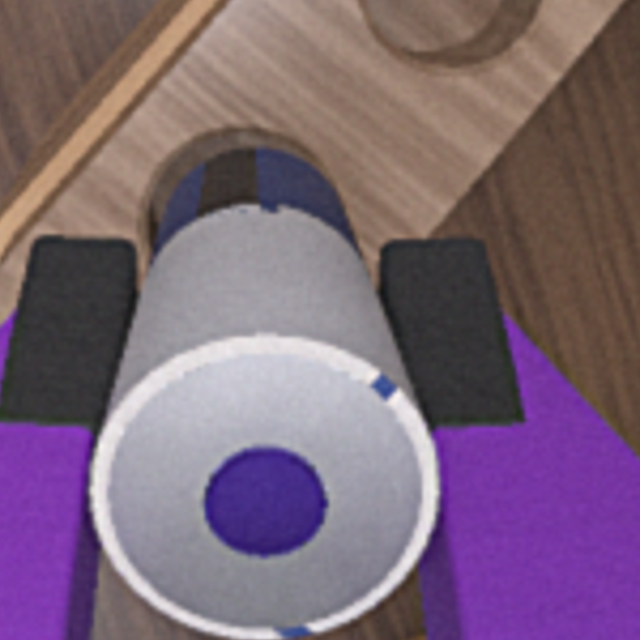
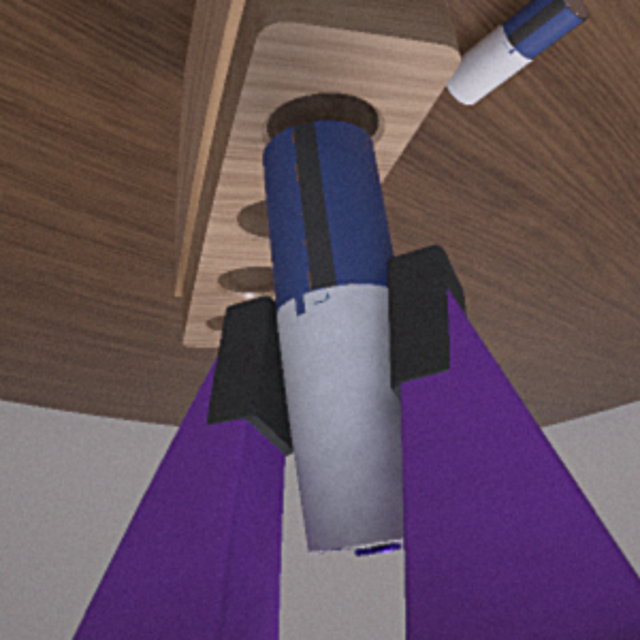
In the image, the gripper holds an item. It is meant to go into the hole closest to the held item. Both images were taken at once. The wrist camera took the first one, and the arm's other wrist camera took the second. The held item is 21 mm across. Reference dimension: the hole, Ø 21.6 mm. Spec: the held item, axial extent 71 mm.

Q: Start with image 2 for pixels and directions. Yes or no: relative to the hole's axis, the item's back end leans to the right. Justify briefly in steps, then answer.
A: Tip at (318, 152)
50 mm back along its center line: (356, 420)
If it were straight, that would be at (342, 421)
The difference has a component of 14.0 px to the right
At about 6.36 px/mm, that's 14.0 / 6.36 = 2.2 mm
Its back end leans asin(2.2 / 50) = 3° that way, so its tip points to the left
=> yes

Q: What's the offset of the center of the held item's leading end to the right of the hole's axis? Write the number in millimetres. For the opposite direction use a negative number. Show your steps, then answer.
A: Tip at (318, 152), hole at (323, 131)
Gap along the axis ≈ 4.5 mm
Pushed straight in, it lands at (316, 132)
Its miss has a component of 6.9 px to the left
Scale that way ≈ 5.26 px/mm
Offset = 6.9 / 5.26 = 1.3 mm
=> -1.3

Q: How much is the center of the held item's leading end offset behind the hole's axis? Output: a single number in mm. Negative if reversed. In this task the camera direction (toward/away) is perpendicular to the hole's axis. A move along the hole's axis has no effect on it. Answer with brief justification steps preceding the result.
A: Image 2: tip at (318, 152), hole at (323, 131)
Image 1: tip at (254, 239), hole at (241, 226)
Let g be the gap along the axis, d the offset away from image 2's camera, and s the offset to the right in image 2
s ≈ -1.3 mm
In image 2 it looks 3.8 mm out along the axis: 0.82 g + 0.57 d = 3.8
In image 1 it looks 1.6 mm out along the axis: 0.24 g - 0.82 d - 0.52 s = 1.6
Solving: g = 4.5 mm, d = 0.2 mm
=> 0.2
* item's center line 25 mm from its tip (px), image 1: (257, 300)
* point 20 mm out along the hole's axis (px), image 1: (249, 273)
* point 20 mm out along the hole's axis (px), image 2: (331, 224)
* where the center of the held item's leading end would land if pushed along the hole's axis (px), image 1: (252, 229)

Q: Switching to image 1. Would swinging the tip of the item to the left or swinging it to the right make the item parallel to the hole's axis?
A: left

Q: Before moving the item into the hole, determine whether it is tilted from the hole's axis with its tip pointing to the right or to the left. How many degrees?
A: 2° right
